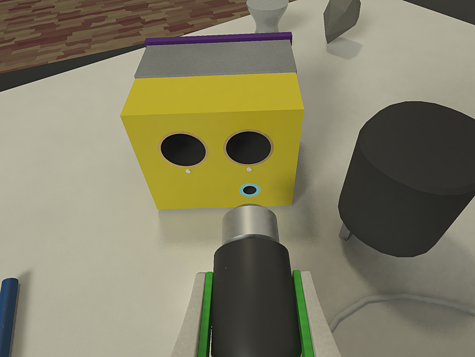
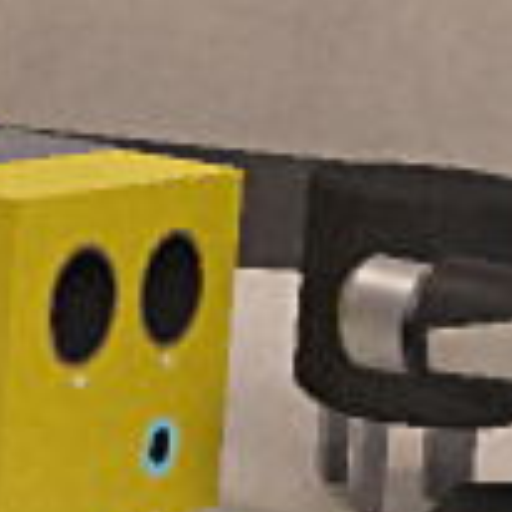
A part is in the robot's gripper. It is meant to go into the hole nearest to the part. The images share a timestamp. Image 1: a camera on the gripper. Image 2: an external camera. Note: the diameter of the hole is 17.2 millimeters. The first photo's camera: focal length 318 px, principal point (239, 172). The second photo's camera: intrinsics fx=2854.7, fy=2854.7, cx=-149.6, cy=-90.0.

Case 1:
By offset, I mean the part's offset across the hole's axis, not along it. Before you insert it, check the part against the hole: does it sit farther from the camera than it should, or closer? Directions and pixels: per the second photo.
Closer

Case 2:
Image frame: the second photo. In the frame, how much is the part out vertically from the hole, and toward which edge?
2.5 mm, toward the top edge

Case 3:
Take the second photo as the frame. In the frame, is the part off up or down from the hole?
up

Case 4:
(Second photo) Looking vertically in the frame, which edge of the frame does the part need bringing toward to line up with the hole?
The bottom edge
